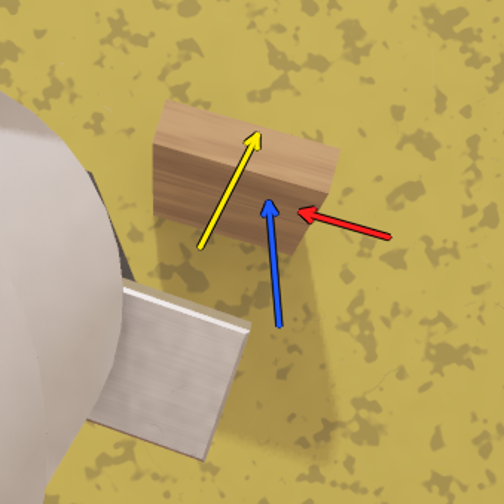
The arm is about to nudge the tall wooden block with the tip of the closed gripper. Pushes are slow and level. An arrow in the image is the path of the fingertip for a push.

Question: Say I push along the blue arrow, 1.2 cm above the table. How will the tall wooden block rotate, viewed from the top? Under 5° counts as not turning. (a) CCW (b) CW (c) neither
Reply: a
